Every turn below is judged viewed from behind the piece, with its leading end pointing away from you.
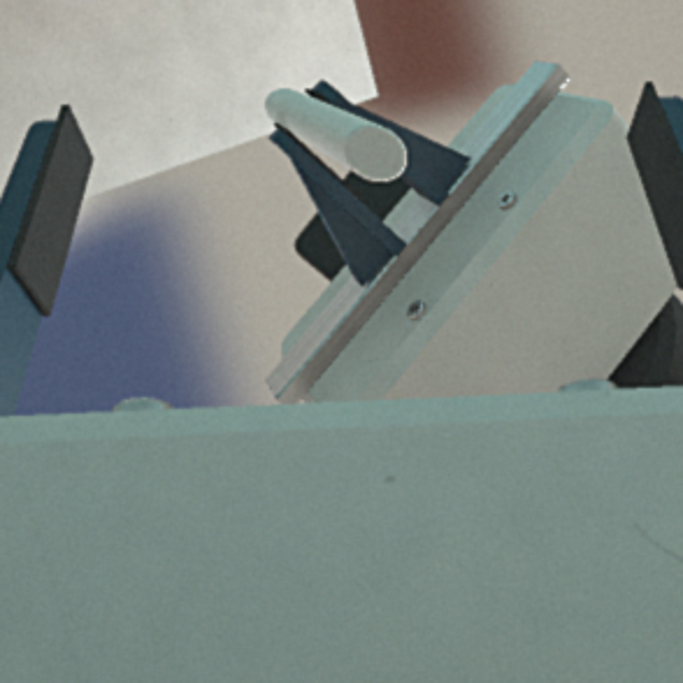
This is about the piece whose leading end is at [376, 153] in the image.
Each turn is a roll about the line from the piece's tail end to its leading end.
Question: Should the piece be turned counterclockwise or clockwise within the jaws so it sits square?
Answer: counterclockwise
